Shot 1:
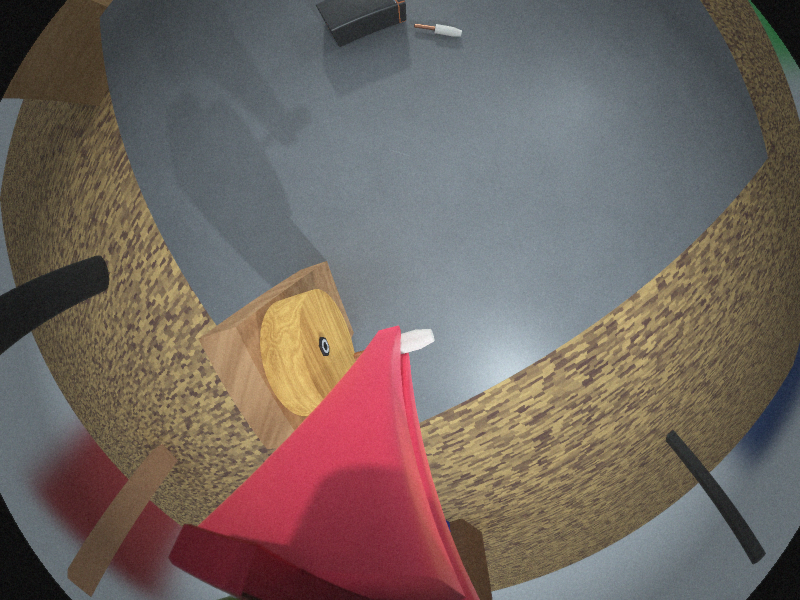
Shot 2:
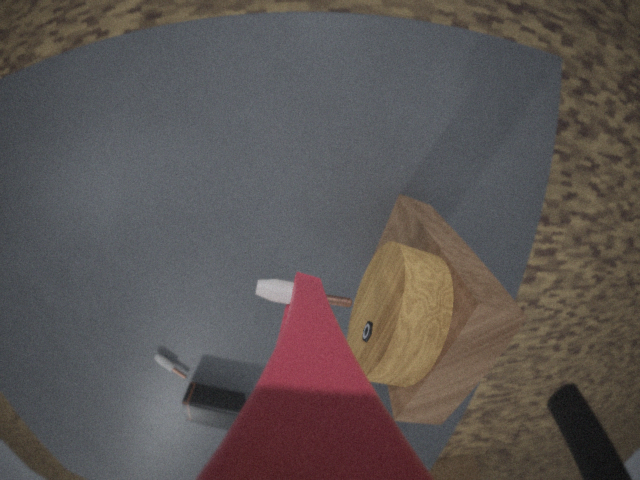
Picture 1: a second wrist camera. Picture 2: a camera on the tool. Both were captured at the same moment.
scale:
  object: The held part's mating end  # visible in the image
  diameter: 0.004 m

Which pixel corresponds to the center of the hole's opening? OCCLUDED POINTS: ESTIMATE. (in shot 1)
(325, 346)

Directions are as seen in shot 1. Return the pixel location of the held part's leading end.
(355, 356)

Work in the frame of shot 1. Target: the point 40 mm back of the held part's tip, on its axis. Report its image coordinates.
(432, 335)

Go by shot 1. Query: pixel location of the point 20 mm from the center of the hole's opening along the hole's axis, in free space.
(363, 336)

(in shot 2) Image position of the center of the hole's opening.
(366, 331)

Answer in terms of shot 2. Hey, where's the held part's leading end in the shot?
(351, 302)

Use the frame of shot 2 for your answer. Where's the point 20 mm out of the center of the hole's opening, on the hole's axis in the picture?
(323, 320)

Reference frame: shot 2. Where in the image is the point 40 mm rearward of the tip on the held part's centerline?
(257, 287)

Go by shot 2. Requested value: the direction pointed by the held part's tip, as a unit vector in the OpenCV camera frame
[0.97, 0.19, 0.16]

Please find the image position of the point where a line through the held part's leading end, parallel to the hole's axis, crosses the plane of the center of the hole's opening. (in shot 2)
(374, 309)

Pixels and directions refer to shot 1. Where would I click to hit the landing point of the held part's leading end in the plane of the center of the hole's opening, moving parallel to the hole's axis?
(335, 361)

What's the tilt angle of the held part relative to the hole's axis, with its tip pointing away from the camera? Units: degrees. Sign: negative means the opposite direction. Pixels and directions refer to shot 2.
1.4

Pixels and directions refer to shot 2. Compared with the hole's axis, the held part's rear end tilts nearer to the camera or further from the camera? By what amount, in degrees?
Nearer, 1.4°

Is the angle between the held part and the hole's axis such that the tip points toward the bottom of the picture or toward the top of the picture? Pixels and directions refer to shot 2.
Up

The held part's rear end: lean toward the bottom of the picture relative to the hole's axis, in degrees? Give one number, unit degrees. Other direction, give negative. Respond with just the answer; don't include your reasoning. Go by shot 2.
6.2

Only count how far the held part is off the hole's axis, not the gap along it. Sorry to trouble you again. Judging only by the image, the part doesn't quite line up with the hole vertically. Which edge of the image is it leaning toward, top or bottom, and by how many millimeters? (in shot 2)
Top, 10.4 mm

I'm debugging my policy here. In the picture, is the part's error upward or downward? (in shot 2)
Upward

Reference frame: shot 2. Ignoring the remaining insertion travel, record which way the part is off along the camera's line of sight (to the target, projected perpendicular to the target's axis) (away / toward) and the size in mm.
Toward, 3.7 mm

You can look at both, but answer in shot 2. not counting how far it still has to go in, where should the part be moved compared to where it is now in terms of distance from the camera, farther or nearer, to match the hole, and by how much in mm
farther, 3.7 mm
